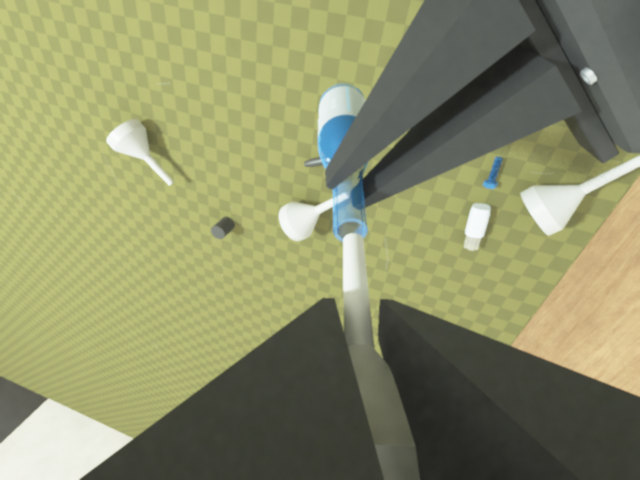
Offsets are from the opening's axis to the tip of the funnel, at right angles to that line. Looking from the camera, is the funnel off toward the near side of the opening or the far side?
Near side

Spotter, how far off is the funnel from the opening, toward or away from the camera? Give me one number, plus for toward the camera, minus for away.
+8.4 mm

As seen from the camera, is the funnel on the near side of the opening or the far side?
near

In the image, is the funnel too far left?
No

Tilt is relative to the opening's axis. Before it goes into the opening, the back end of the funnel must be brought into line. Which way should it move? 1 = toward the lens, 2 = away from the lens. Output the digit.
1

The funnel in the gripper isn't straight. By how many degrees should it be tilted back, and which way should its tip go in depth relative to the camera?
5°, tip away from the camera

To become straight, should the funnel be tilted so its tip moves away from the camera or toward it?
It should be tilted so its tip moves away from the camera.
